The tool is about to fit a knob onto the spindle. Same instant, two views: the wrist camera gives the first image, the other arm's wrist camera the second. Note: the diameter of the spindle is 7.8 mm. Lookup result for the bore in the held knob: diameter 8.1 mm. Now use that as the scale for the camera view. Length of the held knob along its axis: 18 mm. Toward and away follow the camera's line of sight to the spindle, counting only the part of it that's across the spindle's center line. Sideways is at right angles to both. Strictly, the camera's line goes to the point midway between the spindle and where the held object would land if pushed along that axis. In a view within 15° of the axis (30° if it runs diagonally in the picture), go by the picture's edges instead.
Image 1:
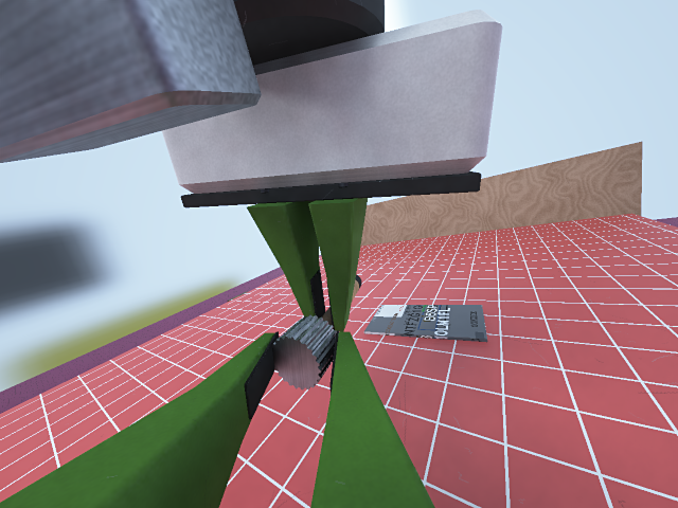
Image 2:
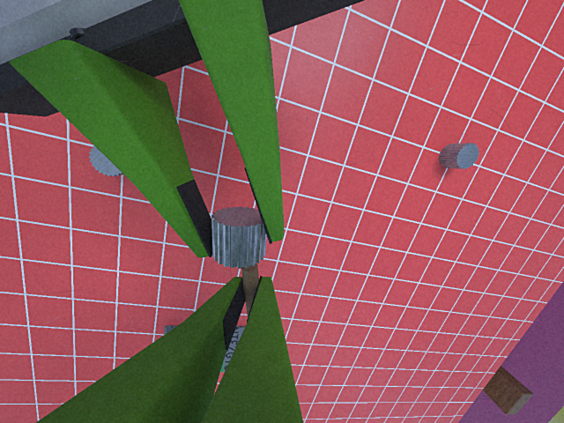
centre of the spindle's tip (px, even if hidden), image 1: (319, 333)
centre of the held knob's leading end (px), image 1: (316, 338)
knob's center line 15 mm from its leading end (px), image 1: (298, 359)
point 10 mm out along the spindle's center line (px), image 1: (311, 345)
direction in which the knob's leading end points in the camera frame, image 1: [0.40, -0.22, 0.89]
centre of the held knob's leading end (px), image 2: (239, 252)
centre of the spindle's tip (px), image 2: (249, 266)
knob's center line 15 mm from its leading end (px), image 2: (240, 221)
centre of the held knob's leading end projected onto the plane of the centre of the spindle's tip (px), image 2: (242, 271)
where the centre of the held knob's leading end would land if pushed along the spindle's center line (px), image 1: (324, 327)

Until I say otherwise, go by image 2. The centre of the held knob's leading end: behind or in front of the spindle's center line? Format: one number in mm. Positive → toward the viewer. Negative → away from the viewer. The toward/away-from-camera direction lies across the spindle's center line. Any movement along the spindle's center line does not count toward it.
2.8

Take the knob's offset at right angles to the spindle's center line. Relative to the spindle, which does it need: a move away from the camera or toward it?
away

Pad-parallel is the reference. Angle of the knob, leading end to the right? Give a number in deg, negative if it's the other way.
-21

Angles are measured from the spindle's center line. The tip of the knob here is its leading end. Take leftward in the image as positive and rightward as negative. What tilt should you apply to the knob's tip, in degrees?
-7°

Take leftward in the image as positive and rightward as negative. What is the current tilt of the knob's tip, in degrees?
7°
